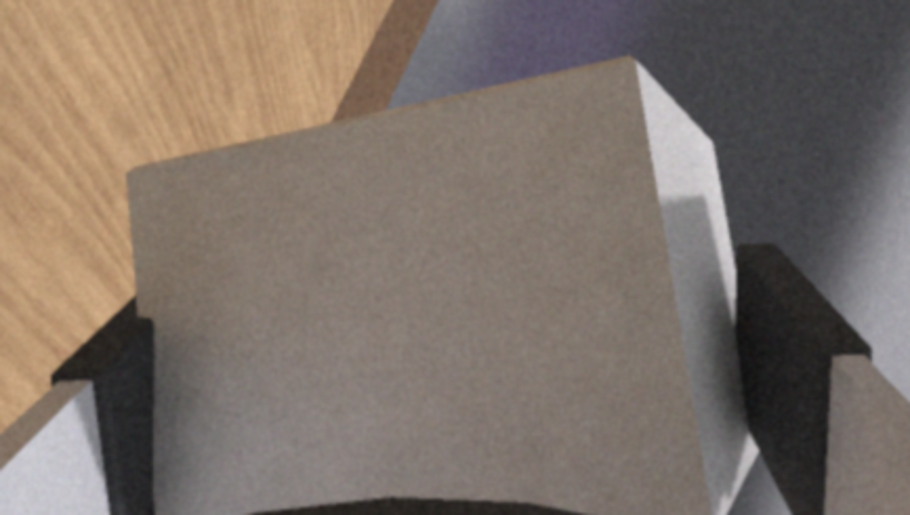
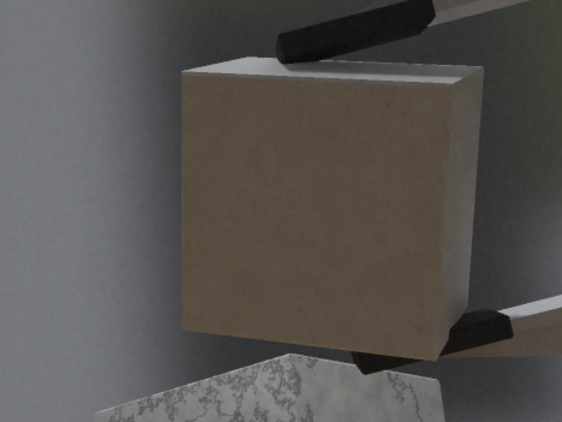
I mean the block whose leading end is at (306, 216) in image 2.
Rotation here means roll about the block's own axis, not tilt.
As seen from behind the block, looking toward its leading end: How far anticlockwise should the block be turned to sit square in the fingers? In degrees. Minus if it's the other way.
-19
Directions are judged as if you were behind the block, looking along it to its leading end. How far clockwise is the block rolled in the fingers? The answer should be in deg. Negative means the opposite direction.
-19
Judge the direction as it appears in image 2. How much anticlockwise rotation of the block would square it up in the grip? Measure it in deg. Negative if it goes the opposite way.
19
